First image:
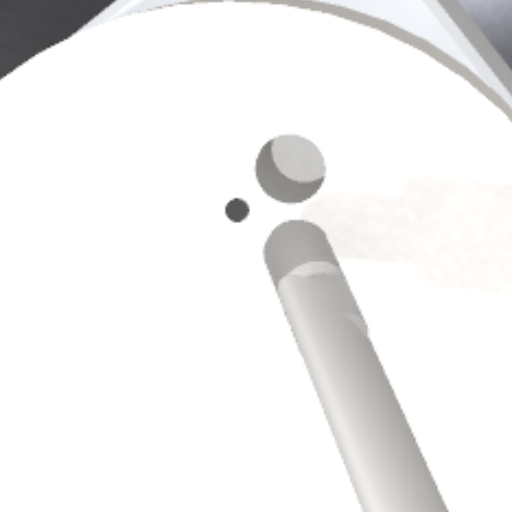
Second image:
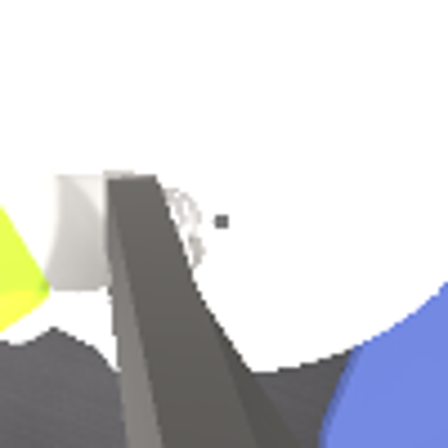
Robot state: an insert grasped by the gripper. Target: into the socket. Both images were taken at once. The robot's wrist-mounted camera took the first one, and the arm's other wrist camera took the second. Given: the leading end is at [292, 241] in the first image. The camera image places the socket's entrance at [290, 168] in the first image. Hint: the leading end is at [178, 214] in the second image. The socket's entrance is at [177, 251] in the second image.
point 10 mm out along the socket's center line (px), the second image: [190, 299]

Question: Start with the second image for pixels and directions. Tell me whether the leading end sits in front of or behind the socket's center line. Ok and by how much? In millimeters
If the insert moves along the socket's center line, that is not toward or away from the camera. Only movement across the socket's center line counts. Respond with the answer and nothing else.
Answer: in front, 6 mm

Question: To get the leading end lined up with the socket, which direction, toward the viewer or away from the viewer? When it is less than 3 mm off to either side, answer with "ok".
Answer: away

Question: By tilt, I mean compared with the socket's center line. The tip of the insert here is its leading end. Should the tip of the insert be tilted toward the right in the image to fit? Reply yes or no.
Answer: no

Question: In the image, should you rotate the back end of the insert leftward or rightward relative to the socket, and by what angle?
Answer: Rightward, 12°
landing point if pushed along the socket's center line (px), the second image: [174, 202]
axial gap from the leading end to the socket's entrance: 3 mm
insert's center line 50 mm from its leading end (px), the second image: [34, 247]
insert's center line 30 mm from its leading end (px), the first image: [393, 480]

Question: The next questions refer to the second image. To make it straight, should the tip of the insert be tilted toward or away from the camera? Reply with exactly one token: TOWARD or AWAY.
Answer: TOWARD

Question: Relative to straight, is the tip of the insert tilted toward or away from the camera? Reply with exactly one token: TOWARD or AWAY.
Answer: AWAY
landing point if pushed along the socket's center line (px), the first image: [296, 234]
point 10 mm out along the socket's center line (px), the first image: [275, 188]
